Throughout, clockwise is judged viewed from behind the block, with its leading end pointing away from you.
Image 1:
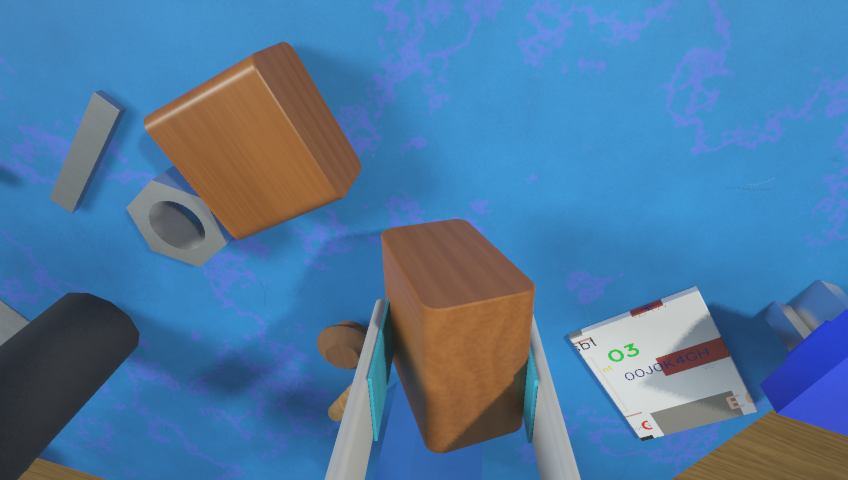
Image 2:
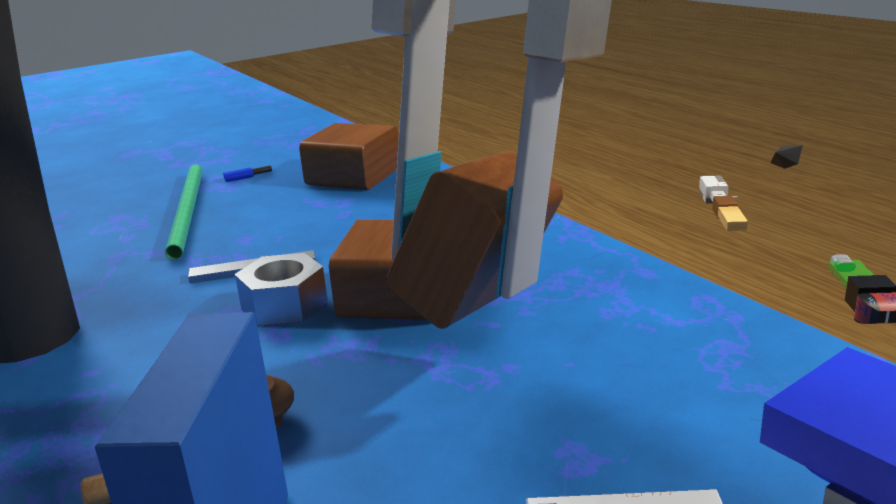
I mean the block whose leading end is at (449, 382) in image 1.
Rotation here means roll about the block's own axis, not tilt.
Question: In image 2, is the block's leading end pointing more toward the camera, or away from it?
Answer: toward
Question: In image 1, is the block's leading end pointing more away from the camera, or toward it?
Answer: away
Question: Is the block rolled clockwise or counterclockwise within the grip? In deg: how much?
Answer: 21° counterclockwise
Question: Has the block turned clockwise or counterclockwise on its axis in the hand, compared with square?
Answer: counterclockwise
